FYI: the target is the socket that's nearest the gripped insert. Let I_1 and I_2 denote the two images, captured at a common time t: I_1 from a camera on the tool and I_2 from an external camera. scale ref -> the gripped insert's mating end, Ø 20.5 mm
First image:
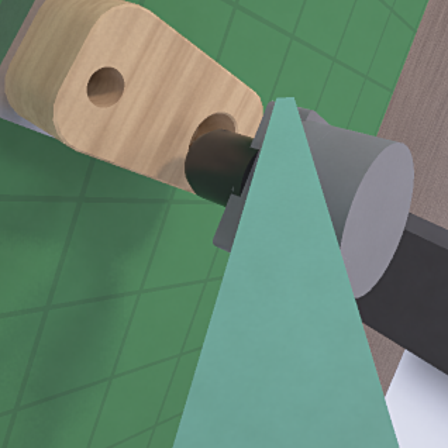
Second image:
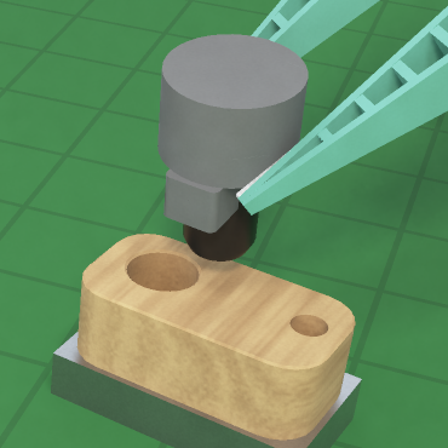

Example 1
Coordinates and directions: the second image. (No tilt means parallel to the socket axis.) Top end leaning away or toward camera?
toward

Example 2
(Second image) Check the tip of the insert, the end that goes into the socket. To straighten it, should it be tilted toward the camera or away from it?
Toward the camera

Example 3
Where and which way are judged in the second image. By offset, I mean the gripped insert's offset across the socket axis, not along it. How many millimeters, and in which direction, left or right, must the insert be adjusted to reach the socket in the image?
14.6 mm, left

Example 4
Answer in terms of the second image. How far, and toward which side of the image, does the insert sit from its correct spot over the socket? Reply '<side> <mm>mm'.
right 14.6mm

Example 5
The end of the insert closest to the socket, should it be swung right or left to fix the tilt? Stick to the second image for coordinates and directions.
It should be swung left.

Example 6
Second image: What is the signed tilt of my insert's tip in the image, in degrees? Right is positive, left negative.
2°

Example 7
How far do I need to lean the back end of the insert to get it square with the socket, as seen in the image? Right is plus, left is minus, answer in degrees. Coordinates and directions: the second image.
2°
